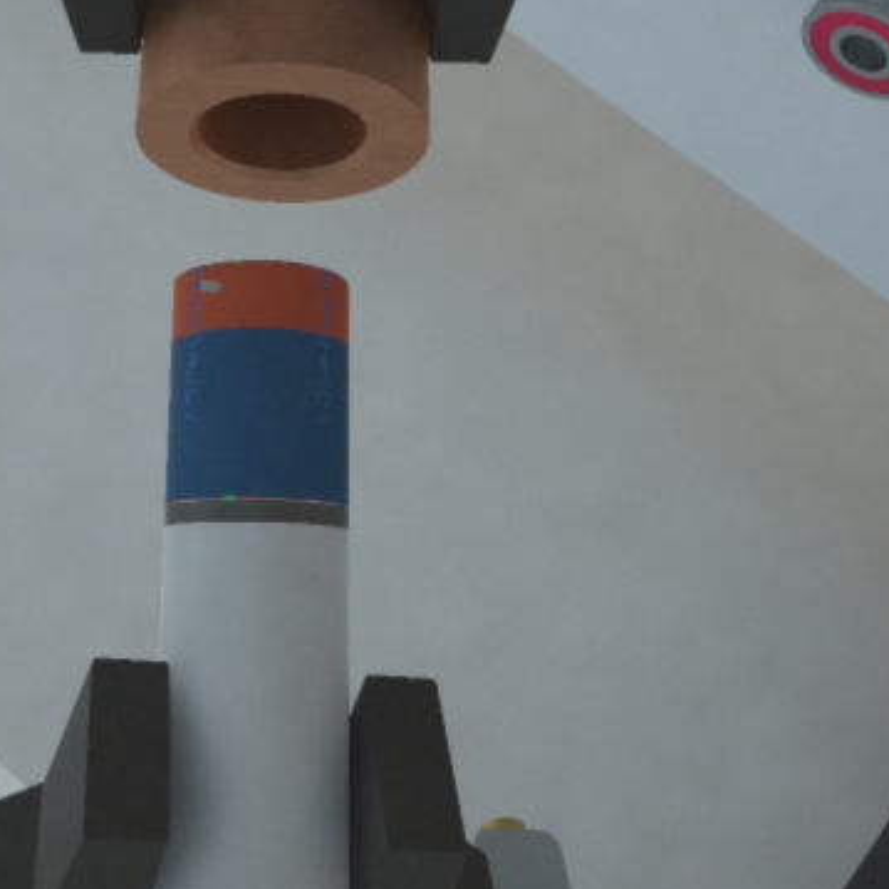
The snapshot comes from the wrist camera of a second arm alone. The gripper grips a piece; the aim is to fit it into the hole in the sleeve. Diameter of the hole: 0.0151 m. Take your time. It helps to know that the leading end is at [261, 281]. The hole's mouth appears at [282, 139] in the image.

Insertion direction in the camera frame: [0.03, -0.92, 0.40]

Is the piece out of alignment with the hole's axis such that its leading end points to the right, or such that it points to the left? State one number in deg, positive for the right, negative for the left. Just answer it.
-1
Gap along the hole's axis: 15.3 mm

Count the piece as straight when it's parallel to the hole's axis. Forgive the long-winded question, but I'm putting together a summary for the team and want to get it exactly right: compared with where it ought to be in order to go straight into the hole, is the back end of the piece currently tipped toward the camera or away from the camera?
Away

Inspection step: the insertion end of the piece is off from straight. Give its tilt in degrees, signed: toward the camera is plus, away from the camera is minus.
7°

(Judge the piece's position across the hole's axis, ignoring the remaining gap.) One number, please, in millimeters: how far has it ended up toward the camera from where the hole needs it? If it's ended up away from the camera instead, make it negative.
+4.1 mm

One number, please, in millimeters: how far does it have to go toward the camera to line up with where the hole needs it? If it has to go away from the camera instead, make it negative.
-4.1 mm
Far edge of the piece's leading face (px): [261, 302]

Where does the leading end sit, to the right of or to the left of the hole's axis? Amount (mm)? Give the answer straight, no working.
Left, 1.4 mm

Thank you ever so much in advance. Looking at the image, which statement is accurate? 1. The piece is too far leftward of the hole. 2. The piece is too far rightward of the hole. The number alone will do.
1
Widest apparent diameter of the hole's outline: 168 px
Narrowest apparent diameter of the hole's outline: 79 px
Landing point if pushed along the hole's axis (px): [267, 116]
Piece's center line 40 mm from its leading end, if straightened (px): [242, 817]
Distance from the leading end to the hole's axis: 4.4 mm
